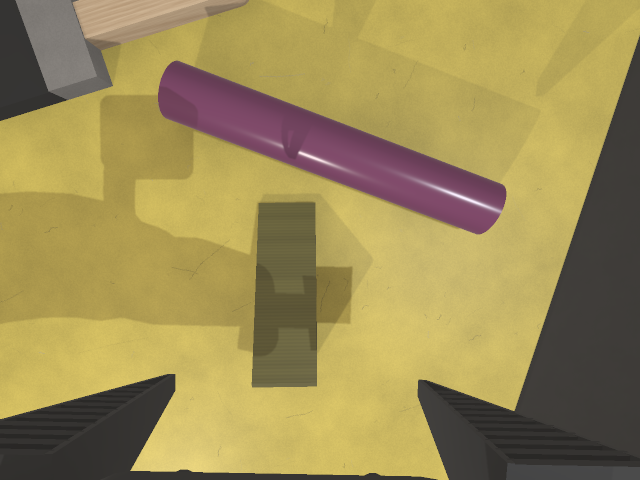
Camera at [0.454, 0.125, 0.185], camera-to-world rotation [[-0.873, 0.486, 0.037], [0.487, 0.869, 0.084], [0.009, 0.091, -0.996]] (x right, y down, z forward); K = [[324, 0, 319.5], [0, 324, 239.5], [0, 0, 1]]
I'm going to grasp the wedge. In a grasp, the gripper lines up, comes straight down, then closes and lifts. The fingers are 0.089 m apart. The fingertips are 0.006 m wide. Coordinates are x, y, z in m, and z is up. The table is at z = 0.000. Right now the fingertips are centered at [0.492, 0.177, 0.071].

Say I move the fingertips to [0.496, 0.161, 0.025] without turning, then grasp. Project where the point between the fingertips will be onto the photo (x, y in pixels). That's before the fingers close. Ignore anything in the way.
[279, 312]

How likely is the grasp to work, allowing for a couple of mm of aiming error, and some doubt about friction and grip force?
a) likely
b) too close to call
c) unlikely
b
